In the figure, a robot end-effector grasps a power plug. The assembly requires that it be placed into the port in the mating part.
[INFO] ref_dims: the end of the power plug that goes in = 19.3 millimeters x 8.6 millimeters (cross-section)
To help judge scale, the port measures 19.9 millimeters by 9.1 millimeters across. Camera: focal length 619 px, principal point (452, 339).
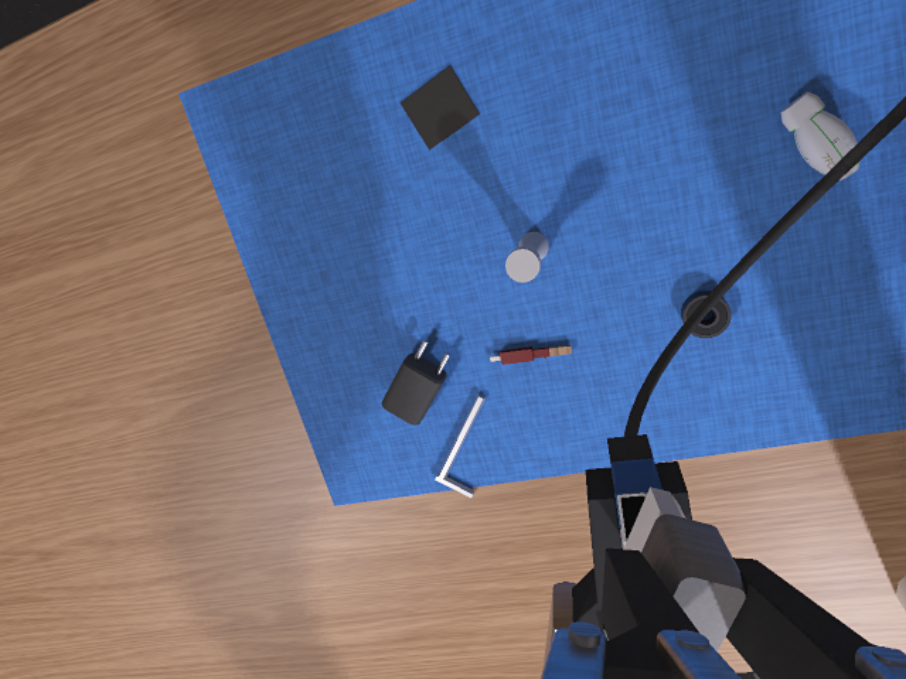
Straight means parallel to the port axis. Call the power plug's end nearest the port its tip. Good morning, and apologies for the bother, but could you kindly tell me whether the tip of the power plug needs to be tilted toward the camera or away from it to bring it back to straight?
Away

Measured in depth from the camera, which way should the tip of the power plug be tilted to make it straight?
Away from the camera

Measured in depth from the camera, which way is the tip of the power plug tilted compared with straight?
Toward the camera

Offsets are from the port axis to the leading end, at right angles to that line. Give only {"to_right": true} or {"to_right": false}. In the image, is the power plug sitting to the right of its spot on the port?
{"to_right": true}

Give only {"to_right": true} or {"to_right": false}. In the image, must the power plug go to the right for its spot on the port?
{"to_right": false}

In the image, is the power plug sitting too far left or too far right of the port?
Right

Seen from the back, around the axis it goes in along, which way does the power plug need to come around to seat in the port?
Counterclockwise

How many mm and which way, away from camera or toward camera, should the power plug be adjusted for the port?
2.4 mm away from the camera.

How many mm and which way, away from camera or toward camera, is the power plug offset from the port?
2.4 mm toward the camera.

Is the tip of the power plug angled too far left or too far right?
Too far left

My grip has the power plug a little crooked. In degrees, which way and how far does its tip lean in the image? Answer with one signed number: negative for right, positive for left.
5°

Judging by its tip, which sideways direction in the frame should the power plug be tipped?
Right
